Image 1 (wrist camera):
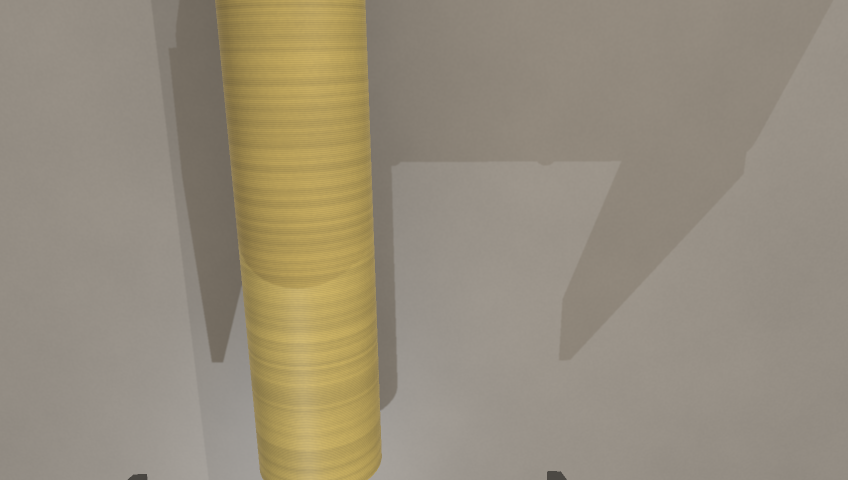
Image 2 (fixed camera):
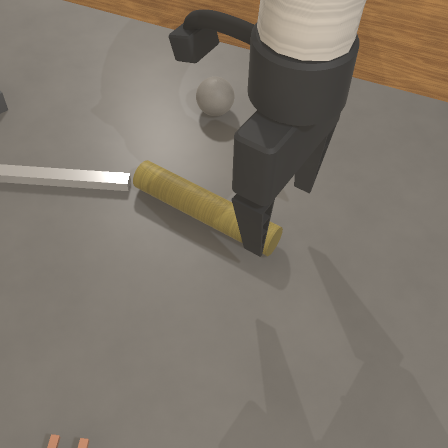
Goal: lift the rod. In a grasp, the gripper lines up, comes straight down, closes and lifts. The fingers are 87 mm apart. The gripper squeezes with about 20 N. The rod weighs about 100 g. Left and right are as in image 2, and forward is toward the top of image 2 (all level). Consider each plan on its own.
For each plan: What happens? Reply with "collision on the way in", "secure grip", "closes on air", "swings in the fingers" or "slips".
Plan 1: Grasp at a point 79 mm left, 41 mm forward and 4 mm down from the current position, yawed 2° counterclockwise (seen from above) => closes on air
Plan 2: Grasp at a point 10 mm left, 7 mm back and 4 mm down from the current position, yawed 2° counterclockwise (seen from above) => closes on air
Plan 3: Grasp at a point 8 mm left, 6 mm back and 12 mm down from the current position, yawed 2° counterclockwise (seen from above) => slips
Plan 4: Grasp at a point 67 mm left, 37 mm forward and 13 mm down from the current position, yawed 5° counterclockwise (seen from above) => slips
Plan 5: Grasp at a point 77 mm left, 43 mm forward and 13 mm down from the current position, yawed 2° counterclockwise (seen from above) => slips
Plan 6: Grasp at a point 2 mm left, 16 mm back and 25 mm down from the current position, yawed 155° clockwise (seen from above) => slips
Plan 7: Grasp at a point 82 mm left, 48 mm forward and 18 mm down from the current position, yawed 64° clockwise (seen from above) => collision on the way in
